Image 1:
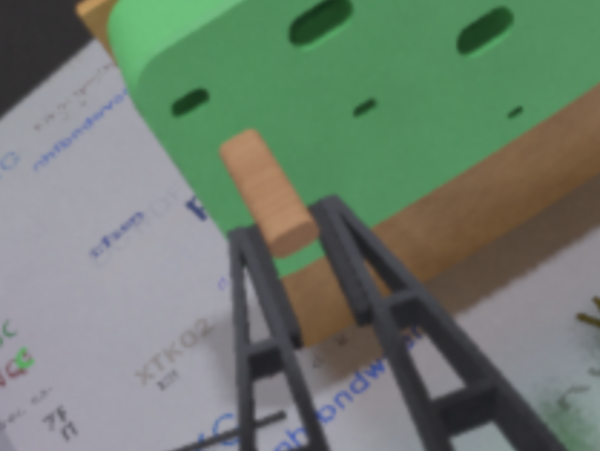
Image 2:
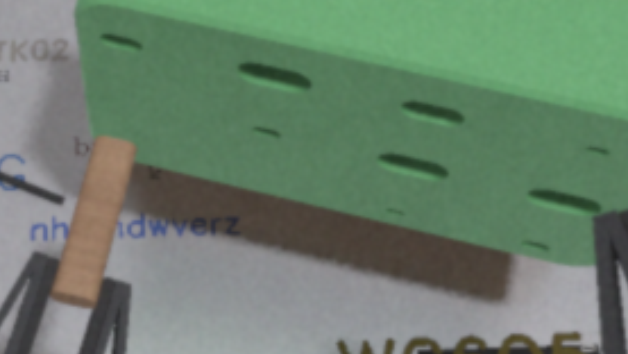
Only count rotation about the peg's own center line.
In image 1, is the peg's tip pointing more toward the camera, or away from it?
Away
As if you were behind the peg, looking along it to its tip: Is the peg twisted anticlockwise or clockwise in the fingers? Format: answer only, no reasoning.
Anticlockwise
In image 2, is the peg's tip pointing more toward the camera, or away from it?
Away
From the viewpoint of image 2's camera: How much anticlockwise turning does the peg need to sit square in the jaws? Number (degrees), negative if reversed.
-11
